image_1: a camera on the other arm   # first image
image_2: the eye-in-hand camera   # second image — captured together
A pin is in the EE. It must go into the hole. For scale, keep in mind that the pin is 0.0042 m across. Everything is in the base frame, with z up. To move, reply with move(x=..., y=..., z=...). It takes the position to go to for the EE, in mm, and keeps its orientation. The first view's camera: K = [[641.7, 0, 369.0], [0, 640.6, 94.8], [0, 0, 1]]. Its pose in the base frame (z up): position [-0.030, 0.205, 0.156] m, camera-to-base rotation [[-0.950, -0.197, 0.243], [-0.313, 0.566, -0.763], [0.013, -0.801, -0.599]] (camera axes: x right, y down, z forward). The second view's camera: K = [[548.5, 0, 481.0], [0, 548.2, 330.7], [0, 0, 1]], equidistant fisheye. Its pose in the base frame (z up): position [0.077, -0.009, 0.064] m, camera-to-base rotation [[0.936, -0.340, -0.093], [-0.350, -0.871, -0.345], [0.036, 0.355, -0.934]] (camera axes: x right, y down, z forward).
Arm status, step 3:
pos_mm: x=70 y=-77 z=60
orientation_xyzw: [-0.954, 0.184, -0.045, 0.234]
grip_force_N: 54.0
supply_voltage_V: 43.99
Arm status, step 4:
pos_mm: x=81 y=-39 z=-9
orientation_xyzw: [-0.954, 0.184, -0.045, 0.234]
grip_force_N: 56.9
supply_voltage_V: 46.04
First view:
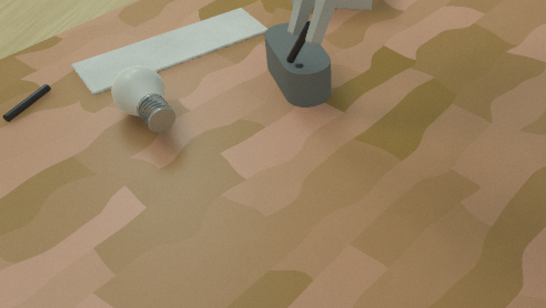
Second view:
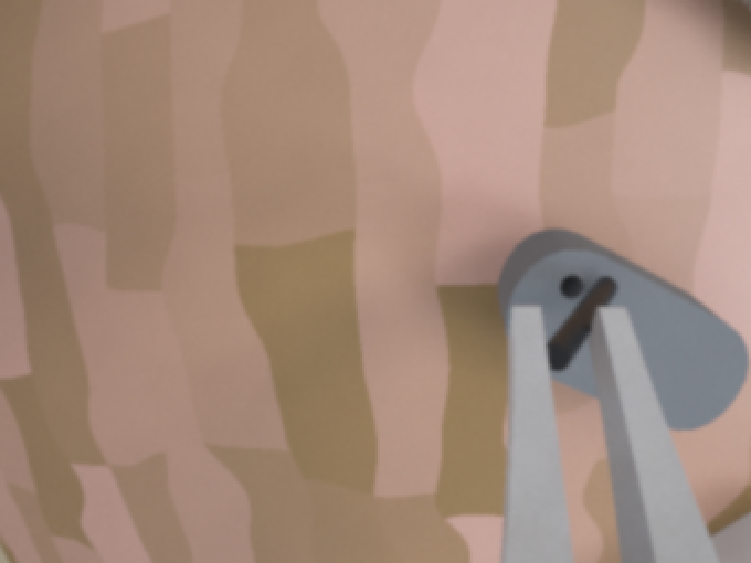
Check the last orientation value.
[-0.954, 0.184, -0.045, 0.234]
